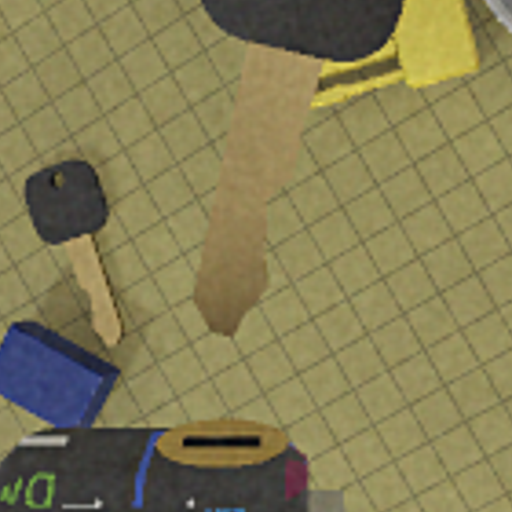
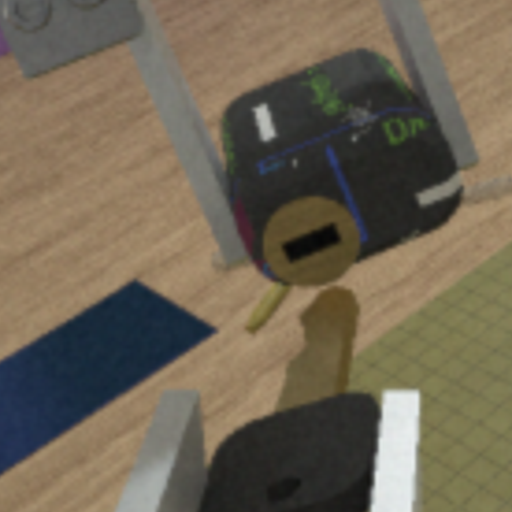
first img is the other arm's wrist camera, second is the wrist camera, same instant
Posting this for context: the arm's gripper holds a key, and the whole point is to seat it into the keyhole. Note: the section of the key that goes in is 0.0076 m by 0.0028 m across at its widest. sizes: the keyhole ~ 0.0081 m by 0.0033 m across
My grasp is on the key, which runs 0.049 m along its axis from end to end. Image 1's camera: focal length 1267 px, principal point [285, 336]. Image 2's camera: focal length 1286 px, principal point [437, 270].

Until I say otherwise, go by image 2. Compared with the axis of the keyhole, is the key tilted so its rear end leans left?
yes
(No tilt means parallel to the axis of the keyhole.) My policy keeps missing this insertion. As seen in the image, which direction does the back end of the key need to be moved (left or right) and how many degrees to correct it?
Right, 13 degrees
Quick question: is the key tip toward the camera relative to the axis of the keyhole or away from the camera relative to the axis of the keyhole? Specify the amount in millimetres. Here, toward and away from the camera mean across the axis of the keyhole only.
4.0 mm away
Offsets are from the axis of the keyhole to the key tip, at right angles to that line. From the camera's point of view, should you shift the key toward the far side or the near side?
The near side
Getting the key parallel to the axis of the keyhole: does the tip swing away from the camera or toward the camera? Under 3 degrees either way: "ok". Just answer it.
ok
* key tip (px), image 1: [223, 331]
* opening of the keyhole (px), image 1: [222, 442]
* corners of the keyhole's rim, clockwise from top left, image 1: [184, 436], [262, 436], [260, 448], [181, 447]
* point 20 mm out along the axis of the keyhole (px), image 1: [218, 252]
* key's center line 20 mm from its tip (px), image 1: [266, 143]
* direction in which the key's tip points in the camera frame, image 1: [-0.23, 0.93, 0.28]
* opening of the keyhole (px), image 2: [311, 242]
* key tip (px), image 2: [331, 296]
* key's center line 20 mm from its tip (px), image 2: [315, 375]
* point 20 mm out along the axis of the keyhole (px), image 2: [328, 299]
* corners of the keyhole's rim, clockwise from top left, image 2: [280, 243], [334, 221], [342, 241], [289, 264]
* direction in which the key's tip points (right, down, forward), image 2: [0.02, -0.45, 0.89]
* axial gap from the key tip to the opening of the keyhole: 10.7 mm
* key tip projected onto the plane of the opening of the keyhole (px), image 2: [322, 267]
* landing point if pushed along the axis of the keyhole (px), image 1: [225, 428]
